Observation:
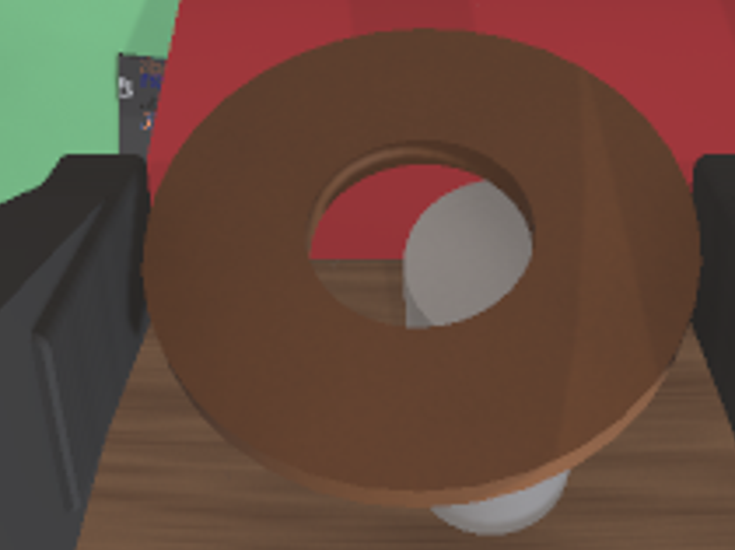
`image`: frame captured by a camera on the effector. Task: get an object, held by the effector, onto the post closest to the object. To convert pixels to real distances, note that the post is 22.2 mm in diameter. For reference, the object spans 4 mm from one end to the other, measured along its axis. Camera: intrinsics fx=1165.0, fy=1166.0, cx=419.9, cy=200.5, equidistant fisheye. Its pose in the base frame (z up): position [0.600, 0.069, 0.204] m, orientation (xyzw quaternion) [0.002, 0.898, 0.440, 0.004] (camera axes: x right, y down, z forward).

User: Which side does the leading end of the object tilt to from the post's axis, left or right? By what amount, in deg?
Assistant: right, 1°

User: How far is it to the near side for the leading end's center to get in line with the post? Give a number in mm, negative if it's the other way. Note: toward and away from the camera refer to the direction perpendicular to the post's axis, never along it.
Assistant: -0.6

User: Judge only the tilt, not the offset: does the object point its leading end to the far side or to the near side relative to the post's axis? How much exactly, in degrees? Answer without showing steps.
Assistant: far side, 1°

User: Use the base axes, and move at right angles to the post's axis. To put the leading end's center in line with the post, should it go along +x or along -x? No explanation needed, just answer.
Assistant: -x

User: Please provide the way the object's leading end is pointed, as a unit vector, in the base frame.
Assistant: [-0.02, 1.00, -0.02]

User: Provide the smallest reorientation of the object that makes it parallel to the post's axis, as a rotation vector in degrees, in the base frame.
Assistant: [1, 0, -1]

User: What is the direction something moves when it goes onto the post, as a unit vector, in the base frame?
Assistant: [0.00, 1.00, 0.00]
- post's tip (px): [509, 261]
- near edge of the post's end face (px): [508, 352]
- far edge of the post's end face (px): [511, 179]
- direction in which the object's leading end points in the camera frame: [0.03, 0.60, 0.80]
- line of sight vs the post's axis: 35°
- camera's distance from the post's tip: 12.2 cm
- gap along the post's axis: 1.9 mm
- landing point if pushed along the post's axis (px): [421, 262]
